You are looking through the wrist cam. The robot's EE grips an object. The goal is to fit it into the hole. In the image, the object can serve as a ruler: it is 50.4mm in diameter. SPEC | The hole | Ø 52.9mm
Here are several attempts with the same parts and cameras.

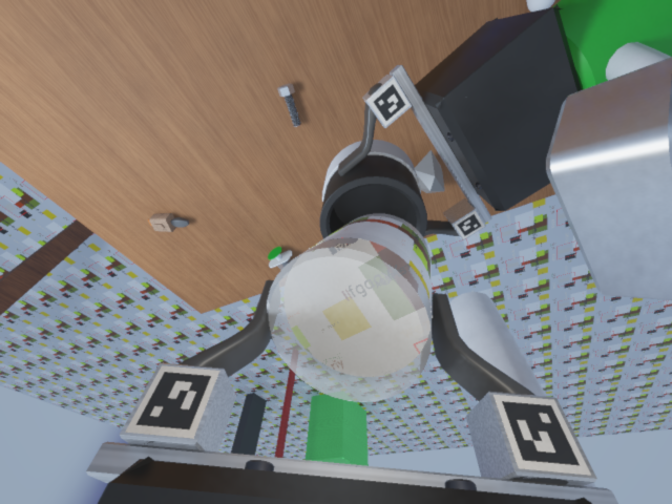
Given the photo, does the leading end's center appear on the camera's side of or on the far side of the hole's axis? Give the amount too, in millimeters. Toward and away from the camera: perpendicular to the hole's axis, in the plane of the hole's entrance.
1 mm to the camera's side
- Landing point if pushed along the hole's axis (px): (376, 224)
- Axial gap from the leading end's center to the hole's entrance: 34 mm

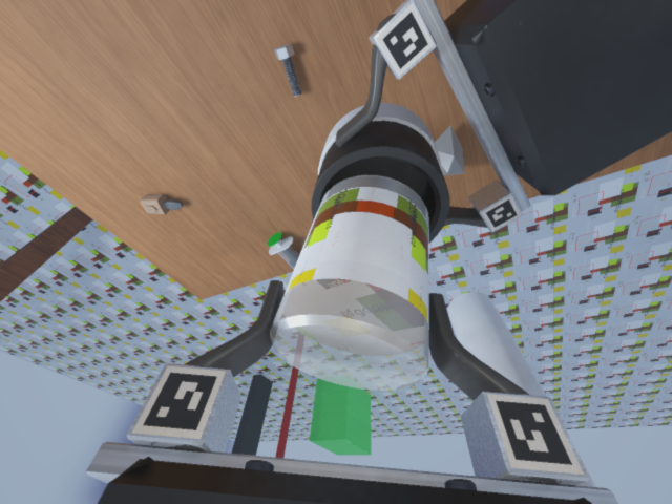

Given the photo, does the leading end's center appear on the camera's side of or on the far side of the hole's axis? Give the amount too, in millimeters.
1 mm to the far side
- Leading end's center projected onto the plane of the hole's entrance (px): (372, 215)
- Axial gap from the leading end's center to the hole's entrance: 4 mm

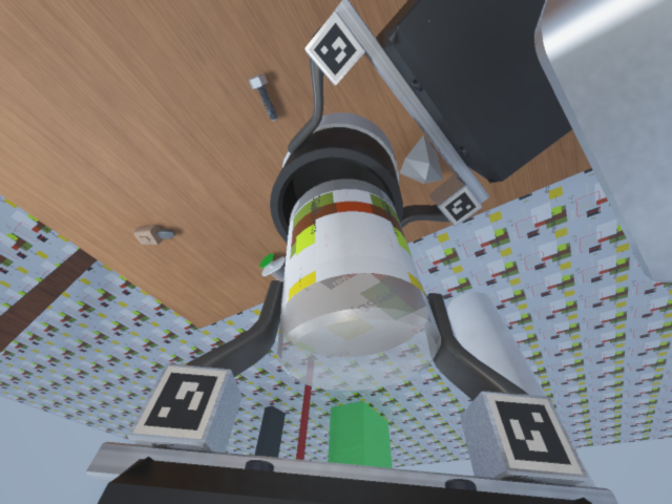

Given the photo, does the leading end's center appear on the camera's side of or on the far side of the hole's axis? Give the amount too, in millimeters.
2 mm to the far side
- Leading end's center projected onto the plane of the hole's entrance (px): (343, 219)
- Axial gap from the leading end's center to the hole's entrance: 4 mm

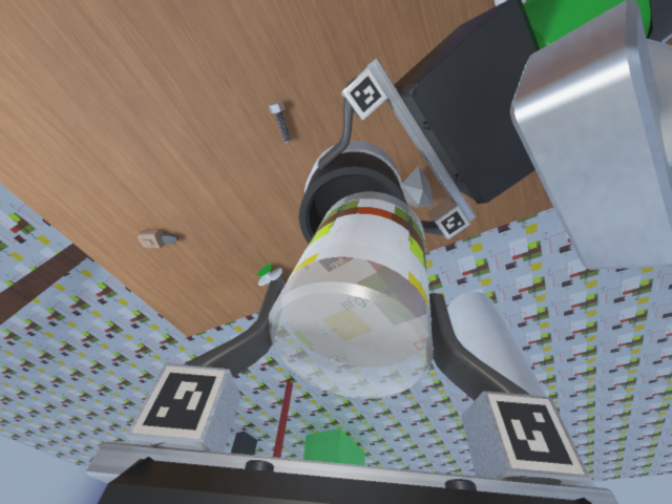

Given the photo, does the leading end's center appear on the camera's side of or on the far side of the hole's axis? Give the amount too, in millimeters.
4 mm to the camera's side
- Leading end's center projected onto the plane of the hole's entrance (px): (369, 213)
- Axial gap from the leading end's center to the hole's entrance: 28 mm
